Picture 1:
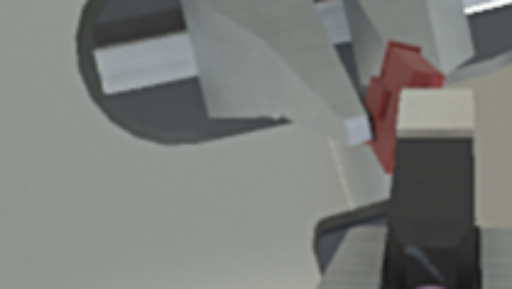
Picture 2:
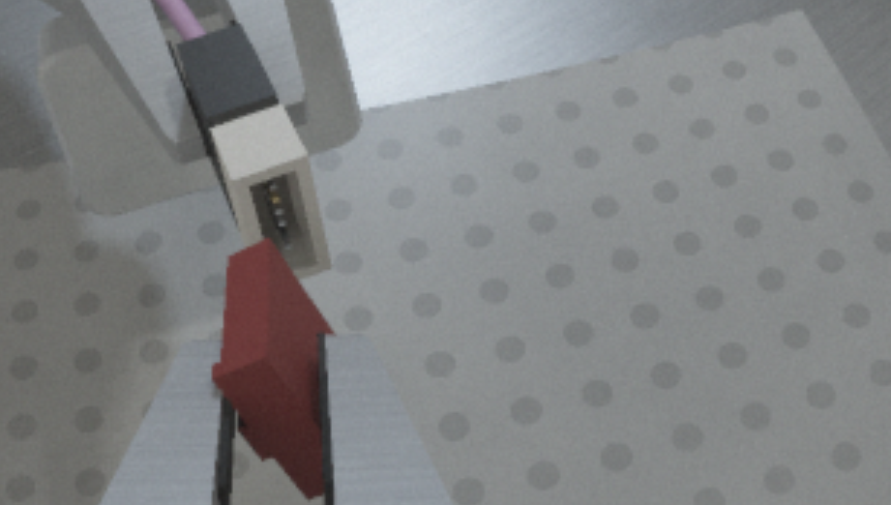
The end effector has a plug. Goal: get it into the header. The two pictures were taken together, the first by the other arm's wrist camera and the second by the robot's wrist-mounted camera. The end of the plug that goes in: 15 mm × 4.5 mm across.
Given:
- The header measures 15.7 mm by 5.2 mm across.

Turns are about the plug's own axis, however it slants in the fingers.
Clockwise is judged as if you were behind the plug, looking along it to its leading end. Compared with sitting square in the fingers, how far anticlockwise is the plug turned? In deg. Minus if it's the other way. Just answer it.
27
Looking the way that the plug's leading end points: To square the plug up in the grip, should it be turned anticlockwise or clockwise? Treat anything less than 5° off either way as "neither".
Clockwise
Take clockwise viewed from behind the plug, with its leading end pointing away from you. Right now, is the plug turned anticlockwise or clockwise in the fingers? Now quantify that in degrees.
Anticlockwise, 27°
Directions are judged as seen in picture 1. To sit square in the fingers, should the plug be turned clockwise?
No
